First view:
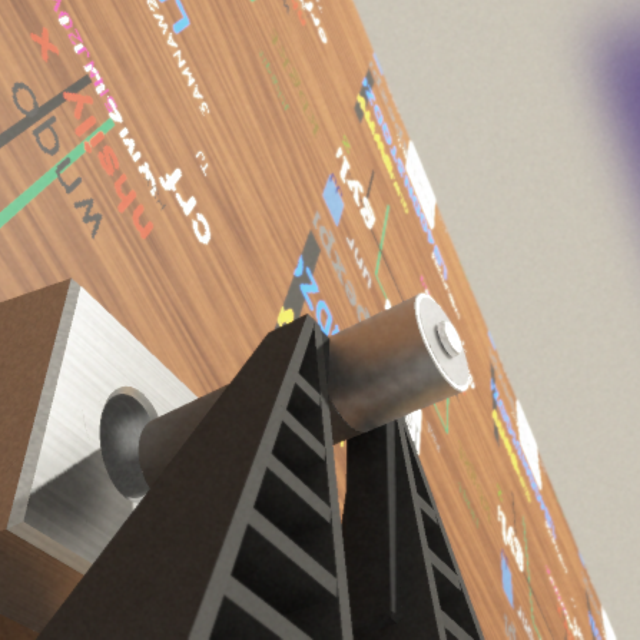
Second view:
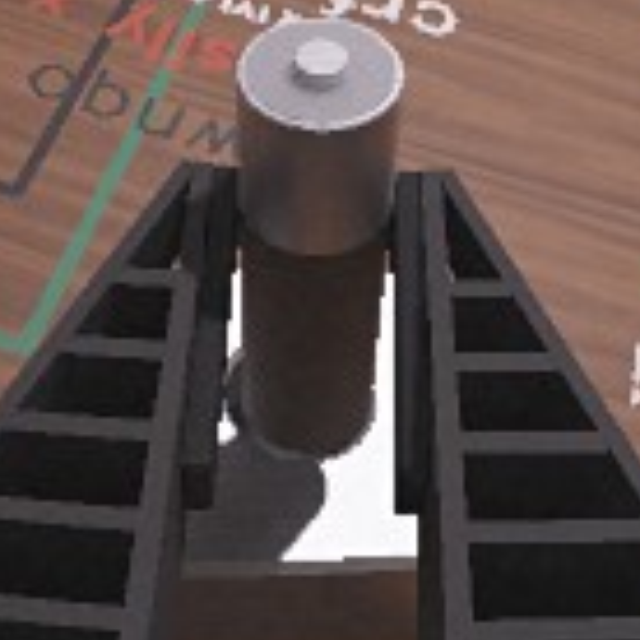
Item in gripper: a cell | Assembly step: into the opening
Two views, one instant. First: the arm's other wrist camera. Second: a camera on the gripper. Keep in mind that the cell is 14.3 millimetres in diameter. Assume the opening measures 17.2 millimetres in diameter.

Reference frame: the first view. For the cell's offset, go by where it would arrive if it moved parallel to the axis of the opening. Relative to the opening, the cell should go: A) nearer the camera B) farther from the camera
B
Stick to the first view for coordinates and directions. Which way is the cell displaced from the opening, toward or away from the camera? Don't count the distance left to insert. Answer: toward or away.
toward
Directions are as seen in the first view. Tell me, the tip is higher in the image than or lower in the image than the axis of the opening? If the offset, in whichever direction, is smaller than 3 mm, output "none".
Lower
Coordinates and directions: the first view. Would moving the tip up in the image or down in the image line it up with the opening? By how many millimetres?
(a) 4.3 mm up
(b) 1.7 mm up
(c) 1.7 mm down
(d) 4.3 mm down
a
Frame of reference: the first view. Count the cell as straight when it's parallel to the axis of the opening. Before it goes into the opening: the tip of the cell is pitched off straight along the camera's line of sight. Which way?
Away from the lens
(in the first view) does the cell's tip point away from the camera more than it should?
yes
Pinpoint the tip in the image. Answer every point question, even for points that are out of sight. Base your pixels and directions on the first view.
(168, 462)
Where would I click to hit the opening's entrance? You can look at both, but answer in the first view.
(135, 443)
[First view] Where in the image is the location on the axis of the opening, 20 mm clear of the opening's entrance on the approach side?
(239, 416)
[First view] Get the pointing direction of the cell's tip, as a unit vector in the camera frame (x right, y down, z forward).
[-0.81, 0.45, 0.37]
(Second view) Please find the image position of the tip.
(307, 401)
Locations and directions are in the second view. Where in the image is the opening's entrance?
(298, 394)
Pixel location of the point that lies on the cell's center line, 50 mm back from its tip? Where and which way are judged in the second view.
(320, 68)
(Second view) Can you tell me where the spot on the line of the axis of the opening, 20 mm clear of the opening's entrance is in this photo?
(334, 297)
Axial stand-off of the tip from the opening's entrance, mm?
8.2 mm
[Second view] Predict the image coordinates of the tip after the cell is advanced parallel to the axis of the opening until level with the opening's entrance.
(293, 437)
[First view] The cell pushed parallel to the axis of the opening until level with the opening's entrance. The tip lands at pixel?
(125, 473)
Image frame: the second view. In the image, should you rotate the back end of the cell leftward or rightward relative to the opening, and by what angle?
Rightward, 10°
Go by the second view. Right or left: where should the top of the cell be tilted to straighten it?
right
